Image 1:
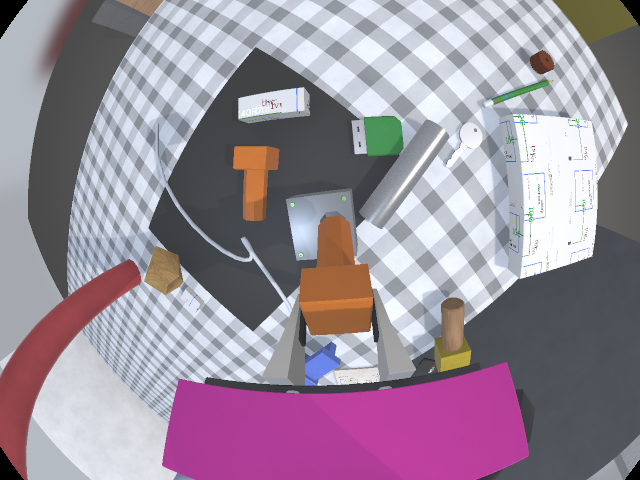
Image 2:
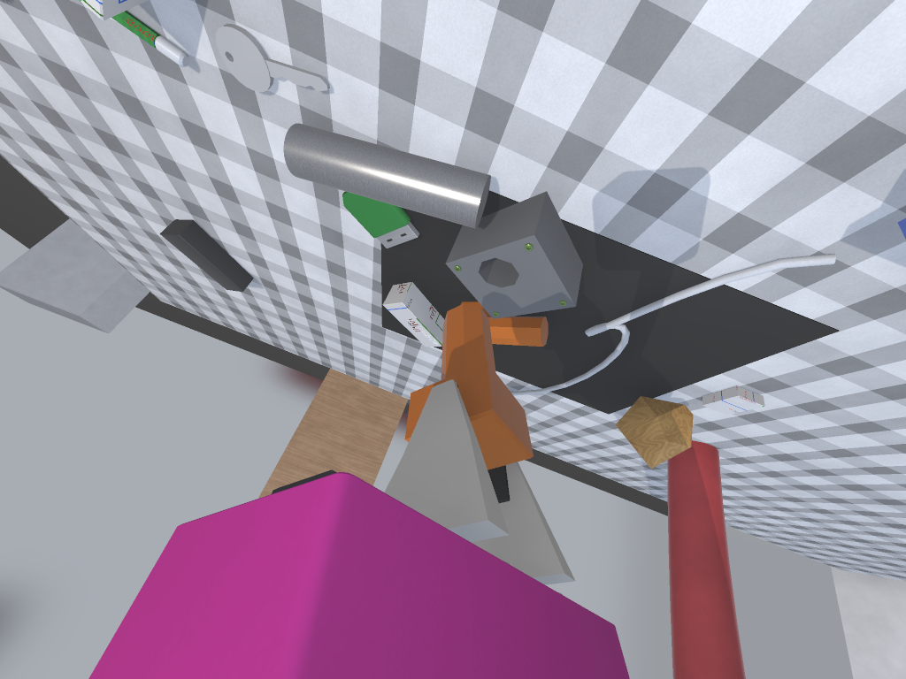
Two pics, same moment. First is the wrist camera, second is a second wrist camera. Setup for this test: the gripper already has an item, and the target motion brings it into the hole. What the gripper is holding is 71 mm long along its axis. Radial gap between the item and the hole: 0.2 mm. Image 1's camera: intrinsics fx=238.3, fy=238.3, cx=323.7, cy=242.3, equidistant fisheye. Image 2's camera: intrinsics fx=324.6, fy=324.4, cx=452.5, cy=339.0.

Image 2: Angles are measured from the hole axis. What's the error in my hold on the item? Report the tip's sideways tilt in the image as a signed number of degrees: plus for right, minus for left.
-14°

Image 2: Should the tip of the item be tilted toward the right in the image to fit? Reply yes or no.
yes

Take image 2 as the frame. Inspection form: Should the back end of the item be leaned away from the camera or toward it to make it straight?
The back end should be leaned 22° away from the camera.

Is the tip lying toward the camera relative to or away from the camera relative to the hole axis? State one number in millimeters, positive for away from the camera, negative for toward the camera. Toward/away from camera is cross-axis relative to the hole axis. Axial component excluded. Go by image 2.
-1.1

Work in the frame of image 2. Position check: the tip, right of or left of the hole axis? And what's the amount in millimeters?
left, 7.8 mm

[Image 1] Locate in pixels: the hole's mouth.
x=333, y=224

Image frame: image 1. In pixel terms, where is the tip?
x=334, y=229

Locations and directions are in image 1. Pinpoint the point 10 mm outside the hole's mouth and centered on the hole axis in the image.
x=331, y=227

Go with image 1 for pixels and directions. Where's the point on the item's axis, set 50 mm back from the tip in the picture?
x=337, y=286

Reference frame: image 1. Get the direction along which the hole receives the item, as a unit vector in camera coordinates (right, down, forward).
[0.16, -0.30, 0.94]

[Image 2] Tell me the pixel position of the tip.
x=466, y=322

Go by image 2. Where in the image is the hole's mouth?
x=498, y=273

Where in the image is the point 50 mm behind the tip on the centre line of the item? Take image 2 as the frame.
x=469, y=401

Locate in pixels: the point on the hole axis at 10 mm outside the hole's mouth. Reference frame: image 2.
x=493, y=286

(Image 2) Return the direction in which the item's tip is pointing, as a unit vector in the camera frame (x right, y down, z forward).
[0.00, -0.67, 0.74]

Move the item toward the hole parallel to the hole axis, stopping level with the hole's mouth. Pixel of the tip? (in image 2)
x=485, y=268

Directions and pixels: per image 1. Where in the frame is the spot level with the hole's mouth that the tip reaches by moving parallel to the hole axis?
x=339, y=218

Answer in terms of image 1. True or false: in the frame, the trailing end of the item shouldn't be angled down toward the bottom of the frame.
True

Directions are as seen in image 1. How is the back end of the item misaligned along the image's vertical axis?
Tilted down
